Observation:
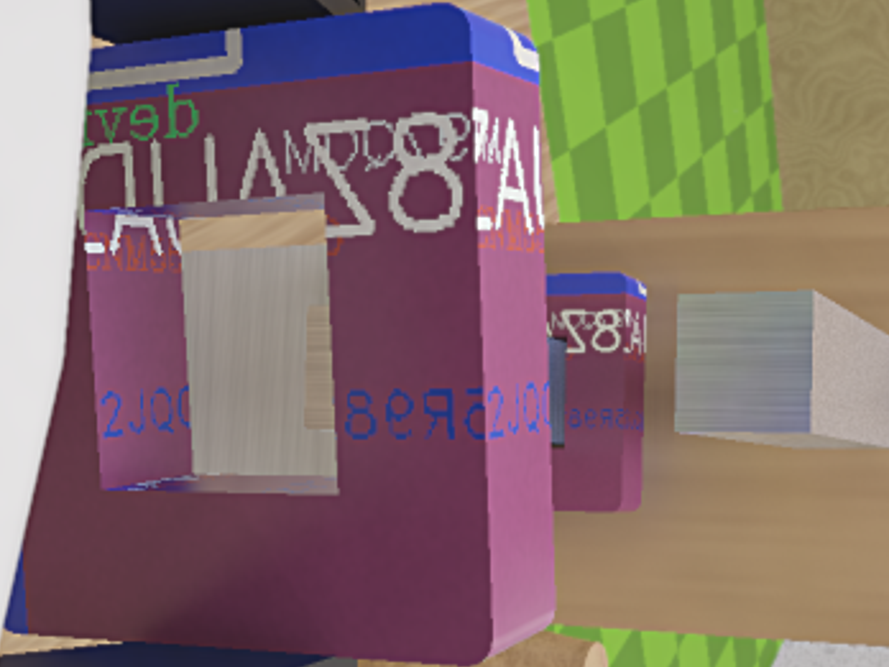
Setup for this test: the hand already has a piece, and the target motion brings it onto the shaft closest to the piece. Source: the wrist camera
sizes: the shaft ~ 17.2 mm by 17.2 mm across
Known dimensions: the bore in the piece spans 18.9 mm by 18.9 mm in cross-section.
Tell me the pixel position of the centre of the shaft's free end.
[742, 362]
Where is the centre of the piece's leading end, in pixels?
[293, 345]
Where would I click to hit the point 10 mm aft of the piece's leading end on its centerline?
[207, 348]
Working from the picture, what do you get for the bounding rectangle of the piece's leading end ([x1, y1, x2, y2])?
[58, 29, 558, 634]
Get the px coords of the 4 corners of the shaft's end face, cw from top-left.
[677, 294], [813, 290], [810, 433], [674, 431]
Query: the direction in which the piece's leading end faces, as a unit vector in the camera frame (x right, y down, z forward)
[0.38, -0.10, 0.92]
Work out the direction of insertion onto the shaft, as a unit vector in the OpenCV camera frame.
[0.39, 0.02, 0.92]
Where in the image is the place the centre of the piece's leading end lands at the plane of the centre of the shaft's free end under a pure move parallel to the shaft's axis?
[660, 410]
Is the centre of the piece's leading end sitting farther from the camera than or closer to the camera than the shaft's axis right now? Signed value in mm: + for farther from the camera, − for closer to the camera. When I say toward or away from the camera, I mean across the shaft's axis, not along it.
9
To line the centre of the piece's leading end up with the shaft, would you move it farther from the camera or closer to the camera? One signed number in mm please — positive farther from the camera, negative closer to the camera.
-9
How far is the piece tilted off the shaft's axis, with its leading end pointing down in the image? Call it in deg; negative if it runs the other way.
-7
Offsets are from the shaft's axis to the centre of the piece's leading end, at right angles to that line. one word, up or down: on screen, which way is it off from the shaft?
down
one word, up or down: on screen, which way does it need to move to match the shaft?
up
